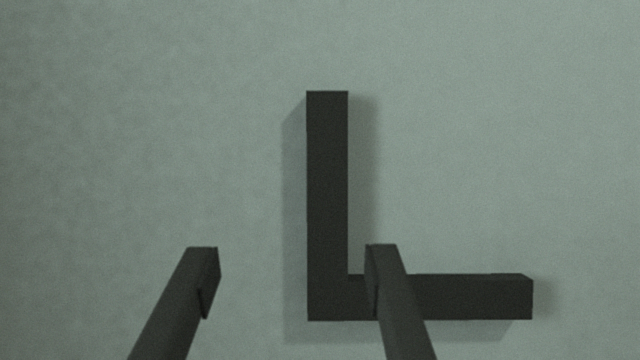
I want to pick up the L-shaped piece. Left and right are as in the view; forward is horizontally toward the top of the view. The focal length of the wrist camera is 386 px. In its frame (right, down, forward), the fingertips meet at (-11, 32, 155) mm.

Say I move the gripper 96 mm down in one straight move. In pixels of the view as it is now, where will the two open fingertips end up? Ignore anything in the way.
(256, 220) and (345, 219)

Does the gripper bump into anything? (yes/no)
no
